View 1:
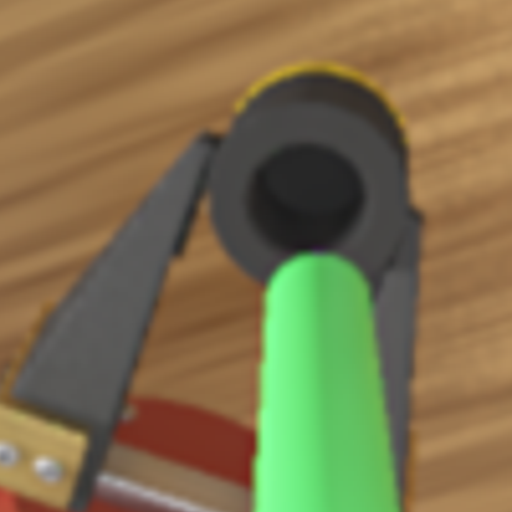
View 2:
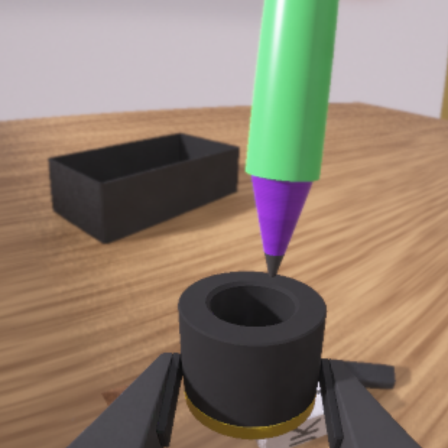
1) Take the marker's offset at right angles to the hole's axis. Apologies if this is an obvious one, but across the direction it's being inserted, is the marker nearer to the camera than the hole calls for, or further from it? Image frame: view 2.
nearer
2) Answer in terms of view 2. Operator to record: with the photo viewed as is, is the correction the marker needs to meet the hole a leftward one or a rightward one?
Leftward
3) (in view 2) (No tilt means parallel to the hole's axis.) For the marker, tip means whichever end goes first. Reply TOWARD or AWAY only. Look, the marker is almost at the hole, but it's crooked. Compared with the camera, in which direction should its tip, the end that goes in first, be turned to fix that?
AWAY
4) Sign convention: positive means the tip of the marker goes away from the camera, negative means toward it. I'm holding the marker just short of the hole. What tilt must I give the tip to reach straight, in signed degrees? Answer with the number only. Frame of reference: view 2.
3
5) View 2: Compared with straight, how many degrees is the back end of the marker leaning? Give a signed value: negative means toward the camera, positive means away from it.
+3°
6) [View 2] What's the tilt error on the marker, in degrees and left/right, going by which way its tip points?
3° left
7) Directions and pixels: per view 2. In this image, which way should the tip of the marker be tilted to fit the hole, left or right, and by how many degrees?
Right, 3 degrees
